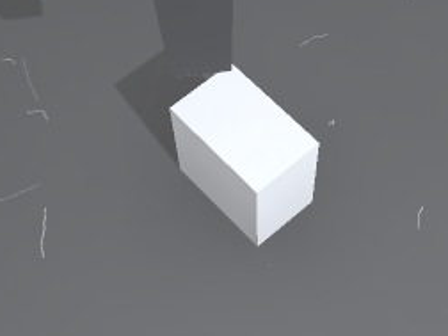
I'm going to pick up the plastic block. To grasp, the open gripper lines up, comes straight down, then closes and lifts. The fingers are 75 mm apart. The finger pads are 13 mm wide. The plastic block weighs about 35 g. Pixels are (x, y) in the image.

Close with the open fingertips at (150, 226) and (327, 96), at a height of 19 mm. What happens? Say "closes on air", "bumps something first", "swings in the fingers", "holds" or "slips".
holds
